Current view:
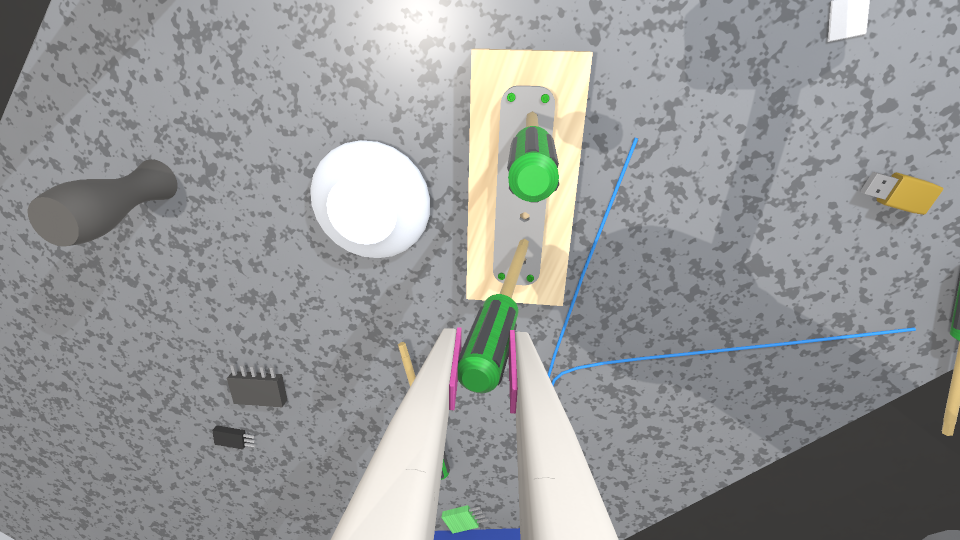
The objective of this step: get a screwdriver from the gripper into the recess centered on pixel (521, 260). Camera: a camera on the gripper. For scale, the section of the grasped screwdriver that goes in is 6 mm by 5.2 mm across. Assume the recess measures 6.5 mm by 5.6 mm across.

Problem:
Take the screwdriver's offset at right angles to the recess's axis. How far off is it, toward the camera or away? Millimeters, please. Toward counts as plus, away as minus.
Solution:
+14.2 mm

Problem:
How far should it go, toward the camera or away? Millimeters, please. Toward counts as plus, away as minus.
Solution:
-14.2 mm

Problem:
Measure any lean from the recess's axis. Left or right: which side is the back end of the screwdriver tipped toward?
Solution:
Left

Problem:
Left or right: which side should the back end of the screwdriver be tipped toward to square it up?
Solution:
Right

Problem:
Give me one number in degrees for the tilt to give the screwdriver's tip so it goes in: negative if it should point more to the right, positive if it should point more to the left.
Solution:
+7°

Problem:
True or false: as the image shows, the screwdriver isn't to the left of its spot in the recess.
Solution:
True

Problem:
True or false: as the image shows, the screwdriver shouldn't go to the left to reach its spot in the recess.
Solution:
False

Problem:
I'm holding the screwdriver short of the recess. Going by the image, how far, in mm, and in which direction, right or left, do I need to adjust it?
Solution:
1.3 mm, left
